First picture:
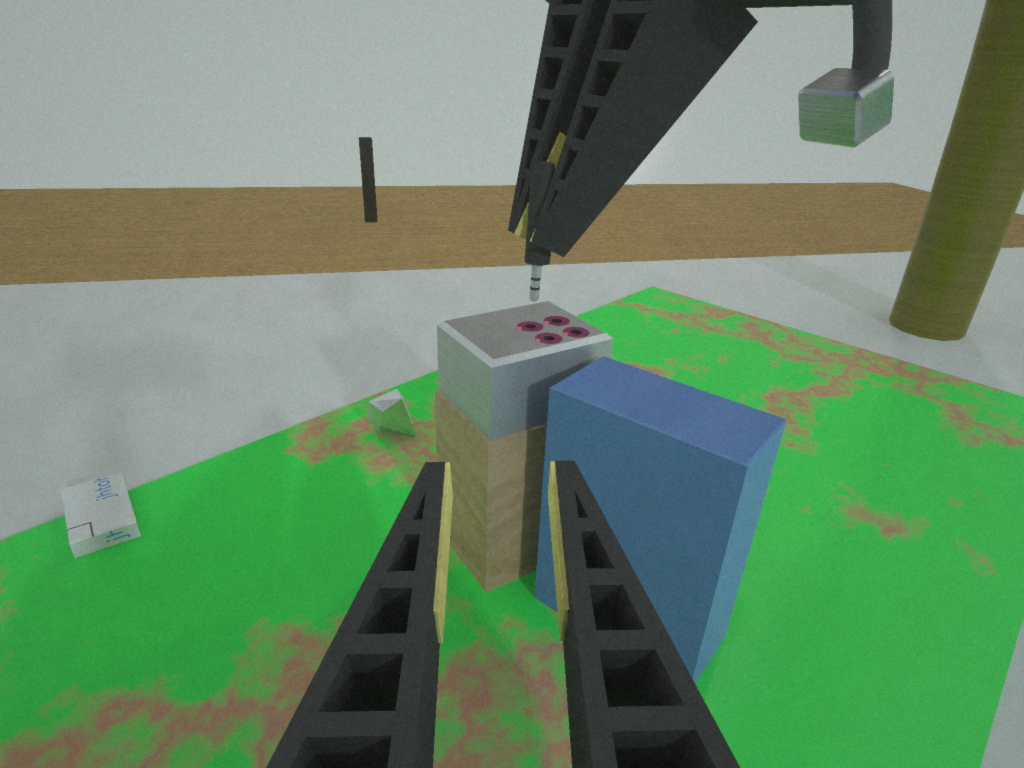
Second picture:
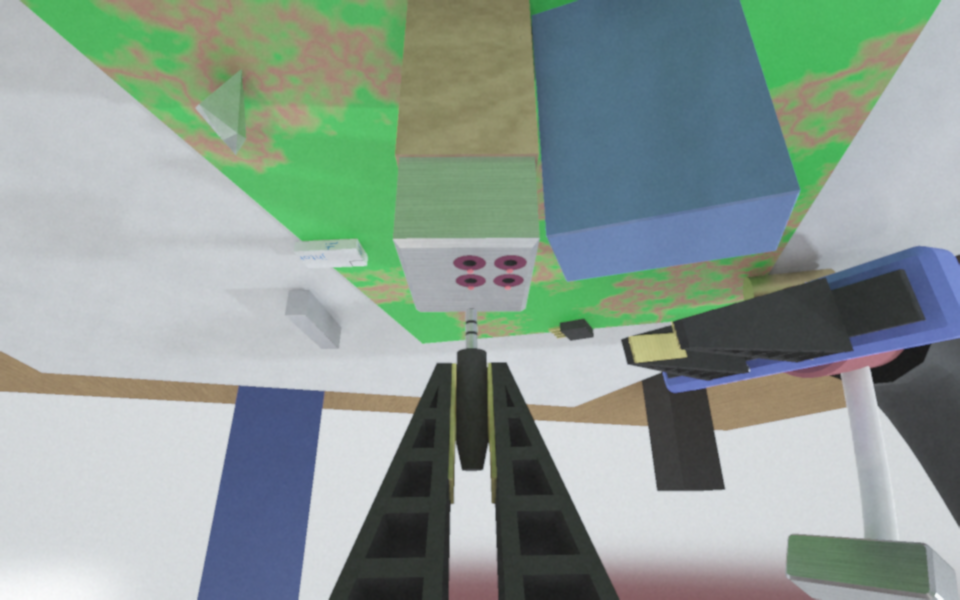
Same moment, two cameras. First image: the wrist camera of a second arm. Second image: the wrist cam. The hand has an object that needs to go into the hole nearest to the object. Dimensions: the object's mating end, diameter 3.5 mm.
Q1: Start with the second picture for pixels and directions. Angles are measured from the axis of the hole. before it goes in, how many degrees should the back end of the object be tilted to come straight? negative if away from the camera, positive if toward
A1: -2°
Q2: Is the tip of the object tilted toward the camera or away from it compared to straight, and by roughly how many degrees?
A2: Away from the camera, 2°
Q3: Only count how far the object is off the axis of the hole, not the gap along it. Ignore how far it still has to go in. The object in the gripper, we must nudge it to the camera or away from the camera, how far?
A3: Away from the camera, 0.8 mm.
